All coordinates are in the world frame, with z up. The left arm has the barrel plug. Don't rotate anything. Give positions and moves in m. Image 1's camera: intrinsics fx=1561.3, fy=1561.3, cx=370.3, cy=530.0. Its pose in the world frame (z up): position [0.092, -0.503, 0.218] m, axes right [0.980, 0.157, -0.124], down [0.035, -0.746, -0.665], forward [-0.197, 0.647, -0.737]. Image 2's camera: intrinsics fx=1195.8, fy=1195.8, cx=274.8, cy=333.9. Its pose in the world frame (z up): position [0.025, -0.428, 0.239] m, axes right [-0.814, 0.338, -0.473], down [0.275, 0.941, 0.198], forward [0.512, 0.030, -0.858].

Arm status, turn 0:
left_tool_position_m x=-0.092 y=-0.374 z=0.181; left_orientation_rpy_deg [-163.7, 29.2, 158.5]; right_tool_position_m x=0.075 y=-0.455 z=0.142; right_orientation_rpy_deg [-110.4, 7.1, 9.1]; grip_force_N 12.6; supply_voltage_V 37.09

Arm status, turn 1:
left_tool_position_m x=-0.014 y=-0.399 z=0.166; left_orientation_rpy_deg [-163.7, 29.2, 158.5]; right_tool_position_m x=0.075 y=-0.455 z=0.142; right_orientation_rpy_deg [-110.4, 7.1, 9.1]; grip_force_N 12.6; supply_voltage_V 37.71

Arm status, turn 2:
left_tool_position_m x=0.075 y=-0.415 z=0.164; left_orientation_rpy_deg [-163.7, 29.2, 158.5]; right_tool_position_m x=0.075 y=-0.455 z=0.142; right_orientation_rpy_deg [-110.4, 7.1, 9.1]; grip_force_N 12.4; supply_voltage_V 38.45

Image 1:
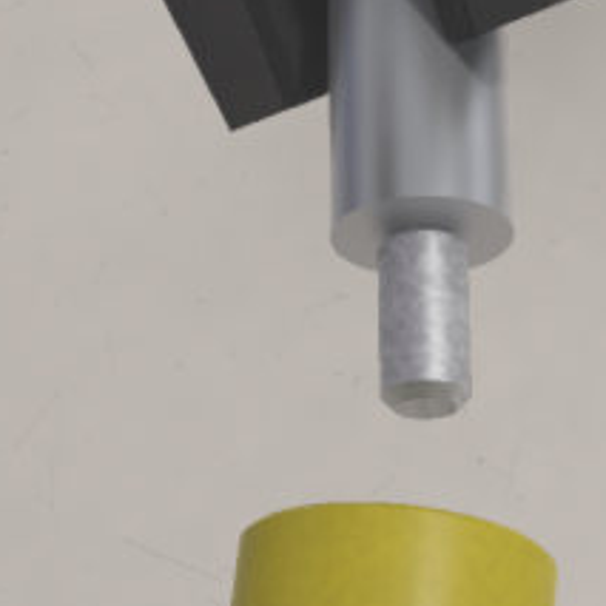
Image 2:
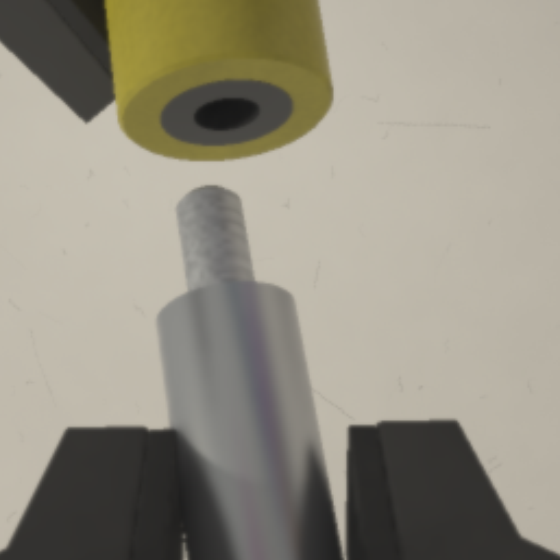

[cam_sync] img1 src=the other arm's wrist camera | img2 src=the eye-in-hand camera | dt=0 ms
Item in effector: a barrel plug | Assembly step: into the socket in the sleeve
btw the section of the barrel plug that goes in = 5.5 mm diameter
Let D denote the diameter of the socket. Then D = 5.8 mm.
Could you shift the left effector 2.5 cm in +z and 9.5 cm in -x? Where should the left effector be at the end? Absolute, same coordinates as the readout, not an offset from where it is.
x=-0.020 y=-0.415 z=0.189
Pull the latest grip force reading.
12.4 N
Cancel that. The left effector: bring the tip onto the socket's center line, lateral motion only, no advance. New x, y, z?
x=0.074 y=-0.414 z=0.162
